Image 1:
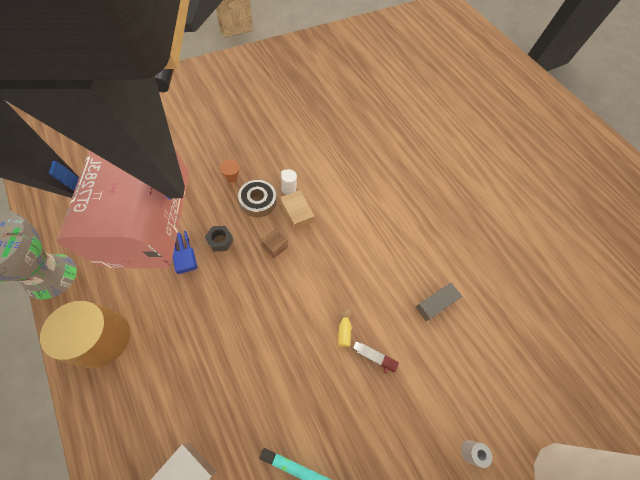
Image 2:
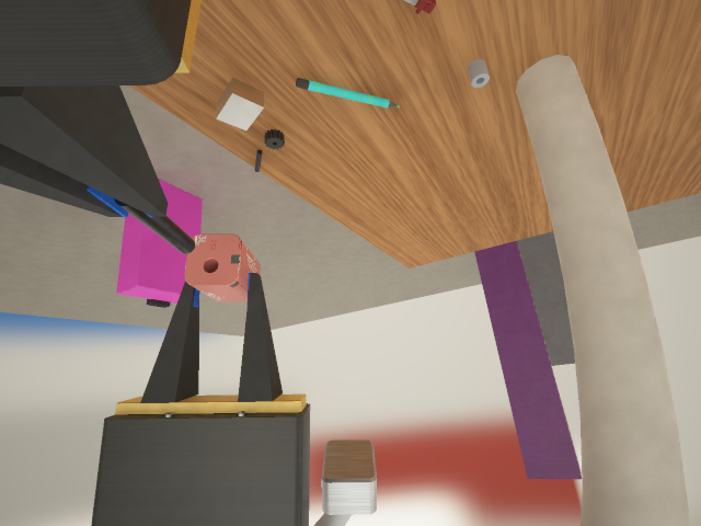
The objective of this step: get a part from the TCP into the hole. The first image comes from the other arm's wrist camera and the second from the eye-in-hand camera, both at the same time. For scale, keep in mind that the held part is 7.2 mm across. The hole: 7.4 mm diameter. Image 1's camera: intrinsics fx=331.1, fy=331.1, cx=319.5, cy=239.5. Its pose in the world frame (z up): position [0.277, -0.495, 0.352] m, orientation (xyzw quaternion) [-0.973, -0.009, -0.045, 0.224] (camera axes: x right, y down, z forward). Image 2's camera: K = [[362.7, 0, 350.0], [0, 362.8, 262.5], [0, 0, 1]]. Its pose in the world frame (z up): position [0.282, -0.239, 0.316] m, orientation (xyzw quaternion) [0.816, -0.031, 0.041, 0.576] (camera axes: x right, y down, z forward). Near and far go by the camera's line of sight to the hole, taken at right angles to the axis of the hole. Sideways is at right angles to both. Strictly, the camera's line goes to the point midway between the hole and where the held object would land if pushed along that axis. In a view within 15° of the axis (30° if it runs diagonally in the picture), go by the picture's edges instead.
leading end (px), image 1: (159, 85)
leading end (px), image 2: (186, 245)
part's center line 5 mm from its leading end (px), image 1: (161, 76)
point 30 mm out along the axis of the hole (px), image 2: (184, 244)
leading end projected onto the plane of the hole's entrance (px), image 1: (141, 148)
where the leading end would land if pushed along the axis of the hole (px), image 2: (214, 268)
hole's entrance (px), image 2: (210, 265)
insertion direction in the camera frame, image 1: [0.00, 0.91, -0.41]
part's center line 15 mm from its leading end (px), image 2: (169, 231)
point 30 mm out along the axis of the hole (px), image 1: (154, 93)
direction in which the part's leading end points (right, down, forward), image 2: [0.00, 0.31, 0.95]
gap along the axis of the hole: 32.5 mm
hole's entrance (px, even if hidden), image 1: (138, 151)

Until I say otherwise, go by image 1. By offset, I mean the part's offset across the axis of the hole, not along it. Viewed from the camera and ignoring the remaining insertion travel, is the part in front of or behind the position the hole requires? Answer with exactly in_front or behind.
in_front

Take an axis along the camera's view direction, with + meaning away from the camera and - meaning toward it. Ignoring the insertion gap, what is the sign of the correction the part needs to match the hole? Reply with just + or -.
+
